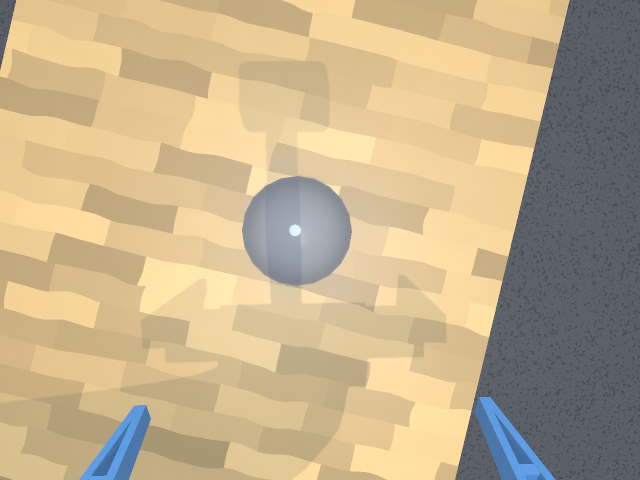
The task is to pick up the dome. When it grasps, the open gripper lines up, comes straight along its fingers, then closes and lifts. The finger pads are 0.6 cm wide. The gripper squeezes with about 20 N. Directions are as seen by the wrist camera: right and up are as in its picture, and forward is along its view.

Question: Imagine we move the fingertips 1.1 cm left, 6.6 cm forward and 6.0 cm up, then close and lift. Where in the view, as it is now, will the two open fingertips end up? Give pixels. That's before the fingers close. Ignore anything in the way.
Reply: [189, 216] and [396, 213]

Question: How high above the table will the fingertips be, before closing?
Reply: 2.5 cm

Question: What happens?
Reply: It slips out of the fingers as they lift.

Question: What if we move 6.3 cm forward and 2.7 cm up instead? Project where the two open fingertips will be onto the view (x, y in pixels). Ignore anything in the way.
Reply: [210, 288] and [420, 285]

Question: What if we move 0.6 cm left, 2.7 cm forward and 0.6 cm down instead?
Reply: [165, 395] and [430, 389]

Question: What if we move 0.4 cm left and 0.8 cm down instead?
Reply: [133, 439] and [462, 431]

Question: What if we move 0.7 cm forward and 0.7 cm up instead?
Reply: [158, 378] and [467, 371]
